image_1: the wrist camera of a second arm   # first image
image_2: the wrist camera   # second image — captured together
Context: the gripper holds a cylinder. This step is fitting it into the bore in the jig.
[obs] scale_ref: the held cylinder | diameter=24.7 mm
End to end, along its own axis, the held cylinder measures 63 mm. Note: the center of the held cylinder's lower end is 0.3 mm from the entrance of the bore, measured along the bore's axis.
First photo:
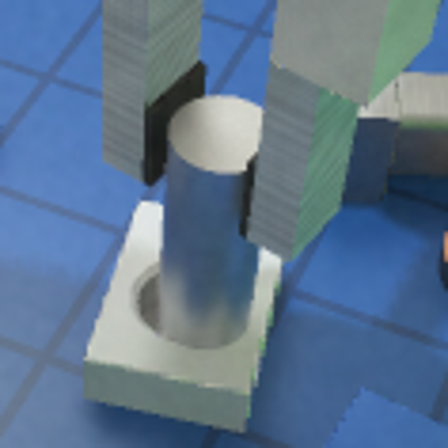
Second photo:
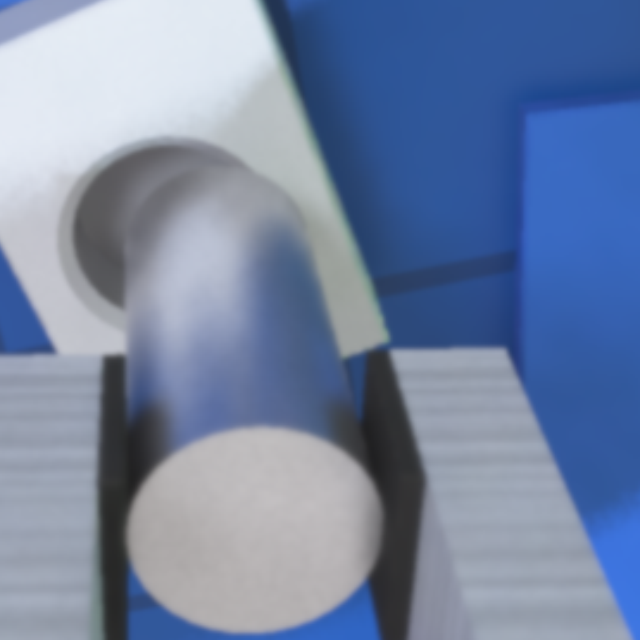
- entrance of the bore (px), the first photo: [186, 298]
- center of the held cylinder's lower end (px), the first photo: [203, 312]
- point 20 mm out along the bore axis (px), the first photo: [190, 246]
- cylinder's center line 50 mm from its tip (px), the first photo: [218, 174]
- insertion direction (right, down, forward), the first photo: [-0.02, 0.58, 0.82]
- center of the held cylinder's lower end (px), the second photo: [217, 252]
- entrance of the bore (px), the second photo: [168, 242]
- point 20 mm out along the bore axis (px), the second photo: [171, 313]
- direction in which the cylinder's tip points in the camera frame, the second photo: [-0.02, -0.54, 0.84]
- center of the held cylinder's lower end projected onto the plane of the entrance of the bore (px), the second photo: [217, 251]
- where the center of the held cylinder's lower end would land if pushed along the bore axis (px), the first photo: [203, 313]

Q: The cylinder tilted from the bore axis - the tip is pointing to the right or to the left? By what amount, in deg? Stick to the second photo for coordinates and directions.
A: left, 1 degree

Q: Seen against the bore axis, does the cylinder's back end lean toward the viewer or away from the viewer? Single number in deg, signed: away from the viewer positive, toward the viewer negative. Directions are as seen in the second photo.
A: 0

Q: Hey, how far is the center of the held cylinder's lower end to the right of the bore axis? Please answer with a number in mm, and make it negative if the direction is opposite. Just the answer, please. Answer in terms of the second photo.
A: 6.4

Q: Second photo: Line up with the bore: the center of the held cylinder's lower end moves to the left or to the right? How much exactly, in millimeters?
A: left, 6.4 mm

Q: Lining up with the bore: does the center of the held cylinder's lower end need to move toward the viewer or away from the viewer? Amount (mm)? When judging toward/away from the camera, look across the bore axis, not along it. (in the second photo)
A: toward, 1.9 mm
